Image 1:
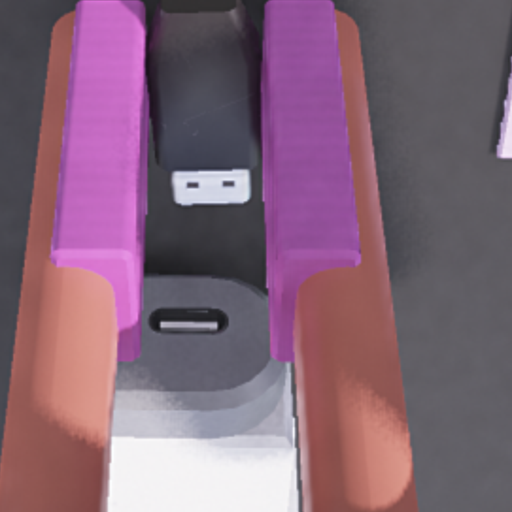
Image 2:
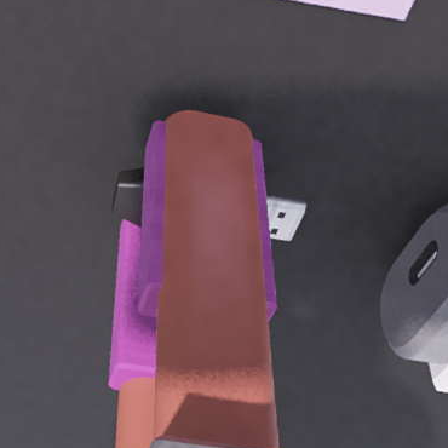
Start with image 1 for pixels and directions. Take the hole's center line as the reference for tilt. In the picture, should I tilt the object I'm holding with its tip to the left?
Yes
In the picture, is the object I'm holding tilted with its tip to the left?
No
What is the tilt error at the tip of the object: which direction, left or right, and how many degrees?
Right, 2°
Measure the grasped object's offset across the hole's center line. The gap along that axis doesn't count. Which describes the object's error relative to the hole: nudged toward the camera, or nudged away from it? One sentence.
It's nudged away from the camera.
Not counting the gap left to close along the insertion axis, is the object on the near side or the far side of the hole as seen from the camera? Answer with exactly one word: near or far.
far
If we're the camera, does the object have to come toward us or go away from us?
toward us
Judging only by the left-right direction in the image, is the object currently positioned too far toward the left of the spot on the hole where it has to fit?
No
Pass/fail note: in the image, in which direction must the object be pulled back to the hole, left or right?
Left
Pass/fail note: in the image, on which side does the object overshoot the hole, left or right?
Right
